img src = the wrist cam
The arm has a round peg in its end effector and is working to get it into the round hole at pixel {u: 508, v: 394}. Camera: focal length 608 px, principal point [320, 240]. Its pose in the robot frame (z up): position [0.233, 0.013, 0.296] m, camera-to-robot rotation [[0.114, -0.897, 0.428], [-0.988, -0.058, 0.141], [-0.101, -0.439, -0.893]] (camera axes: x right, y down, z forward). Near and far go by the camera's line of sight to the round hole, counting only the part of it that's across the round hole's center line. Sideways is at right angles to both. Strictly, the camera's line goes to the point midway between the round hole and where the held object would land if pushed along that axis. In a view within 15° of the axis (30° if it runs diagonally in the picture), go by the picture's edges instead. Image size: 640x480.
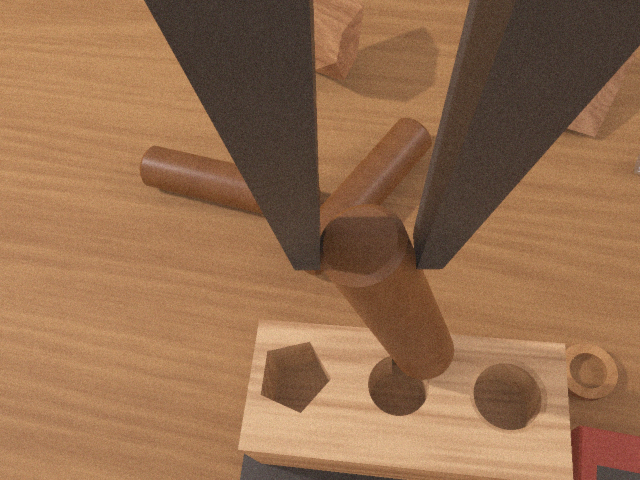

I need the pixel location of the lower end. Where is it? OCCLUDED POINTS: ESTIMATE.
[424, 351]

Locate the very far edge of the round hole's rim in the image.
[520, 365]

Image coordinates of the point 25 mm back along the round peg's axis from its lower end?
[413, 331]

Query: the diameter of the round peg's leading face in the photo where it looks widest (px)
50

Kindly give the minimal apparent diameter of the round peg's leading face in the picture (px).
48

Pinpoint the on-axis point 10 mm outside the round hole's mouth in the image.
[512, 389]

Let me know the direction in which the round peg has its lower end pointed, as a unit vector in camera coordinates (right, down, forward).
[0.31, 0.43, 0.85]

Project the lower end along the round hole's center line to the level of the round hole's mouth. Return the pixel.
[423, 355]

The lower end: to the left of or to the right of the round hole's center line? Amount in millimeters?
35.1 mm left

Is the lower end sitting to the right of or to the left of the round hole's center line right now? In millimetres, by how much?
35.1 mm left

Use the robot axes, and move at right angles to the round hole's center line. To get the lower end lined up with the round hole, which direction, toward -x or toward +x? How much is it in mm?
12.9 mm -x

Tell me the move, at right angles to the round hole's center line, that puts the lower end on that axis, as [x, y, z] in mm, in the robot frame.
[-12.9, -32.7, 0.0]

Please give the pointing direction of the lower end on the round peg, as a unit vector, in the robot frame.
[0.01, -0.21, -0.98]

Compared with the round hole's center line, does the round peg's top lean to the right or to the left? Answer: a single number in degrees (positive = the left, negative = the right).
11

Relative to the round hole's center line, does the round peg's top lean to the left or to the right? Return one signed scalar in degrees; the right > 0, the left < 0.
-11

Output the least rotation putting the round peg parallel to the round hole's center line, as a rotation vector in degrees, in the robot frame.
[12, 1, 0]
